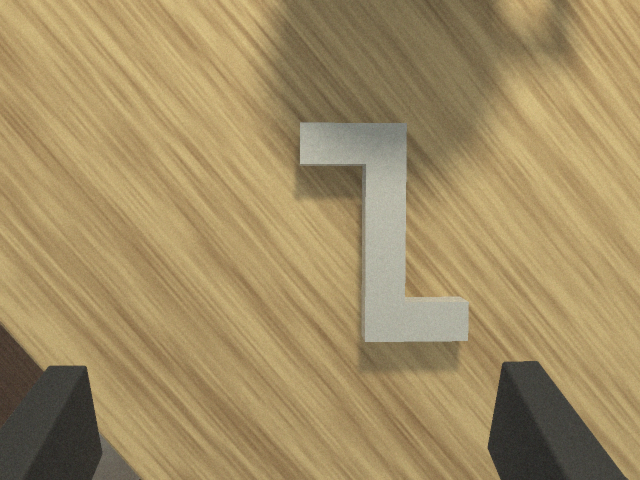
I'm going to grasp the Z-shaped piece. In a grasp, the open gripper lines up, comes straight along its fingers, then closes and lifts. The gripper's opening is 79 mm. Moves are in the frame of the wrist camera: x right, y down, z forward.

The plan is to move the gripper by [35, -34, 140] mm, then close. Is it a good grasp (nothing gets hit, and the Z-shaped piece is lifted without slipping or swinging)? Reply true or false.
true
